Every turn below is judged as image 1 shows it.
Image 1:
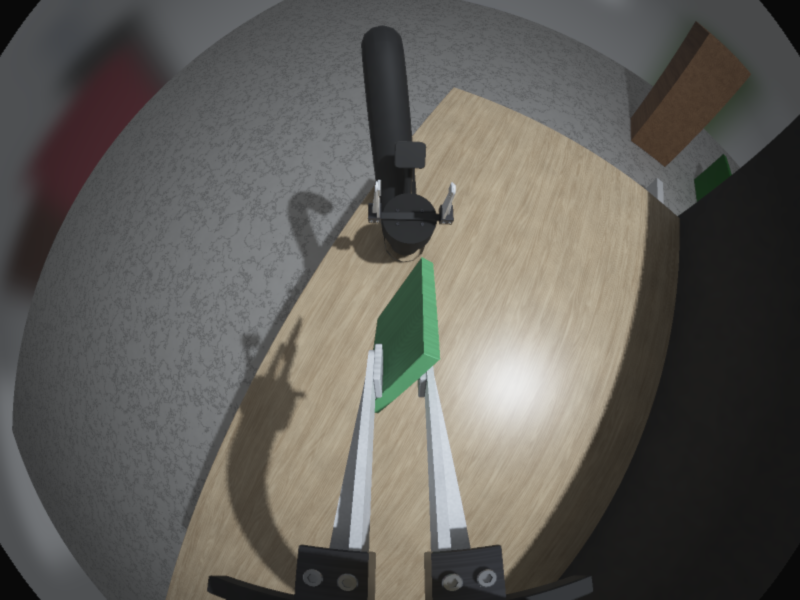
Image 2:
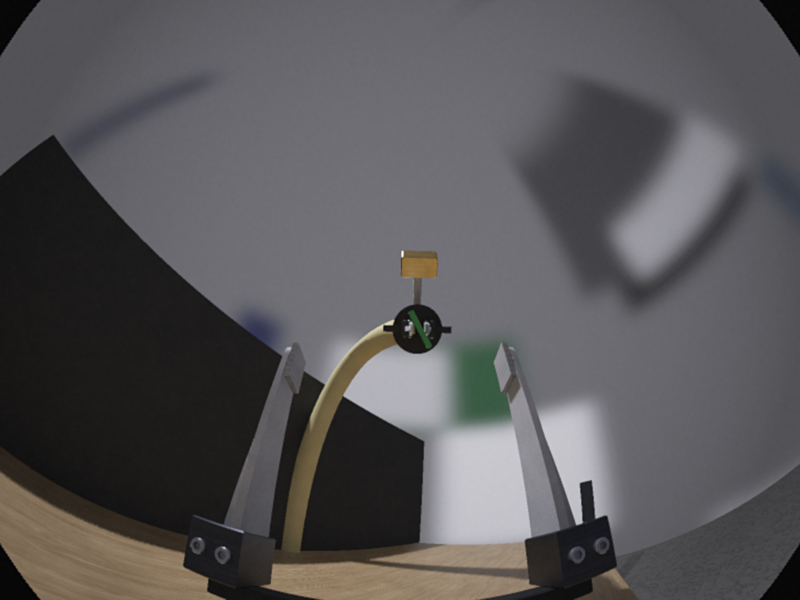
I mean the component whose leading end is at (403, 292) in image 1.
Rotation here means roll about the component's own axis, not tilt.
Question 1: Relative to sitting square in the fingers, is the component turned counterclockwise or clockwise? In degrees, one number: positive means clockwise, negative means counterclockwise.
29.0
